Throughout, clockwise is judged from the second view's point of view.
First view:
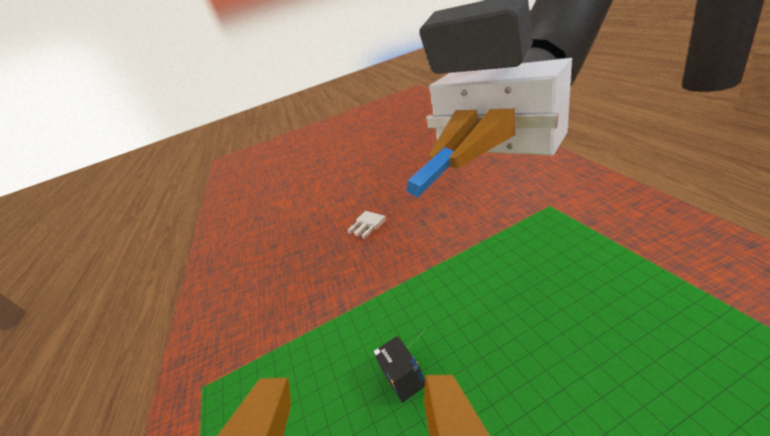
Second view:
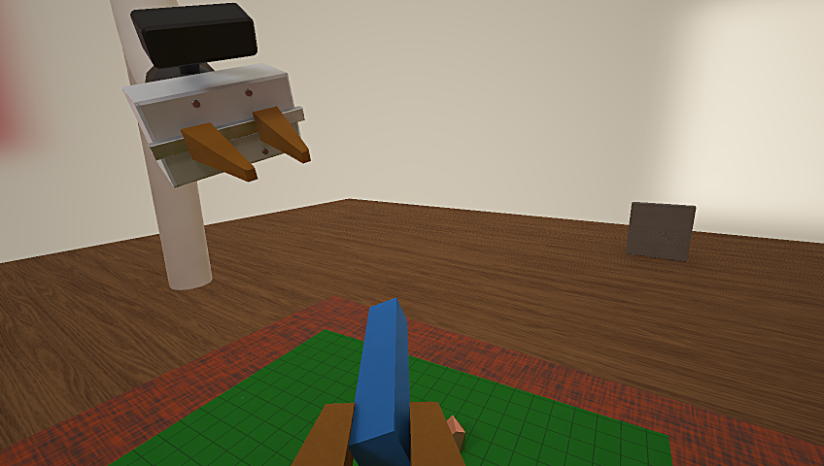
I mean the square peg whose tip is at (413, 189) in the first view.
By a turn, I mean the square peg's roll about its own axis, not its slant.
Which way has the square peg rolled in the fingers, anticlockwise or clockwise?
Anticlockwise
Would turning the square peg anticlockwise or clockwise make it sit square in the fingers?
Clockwise
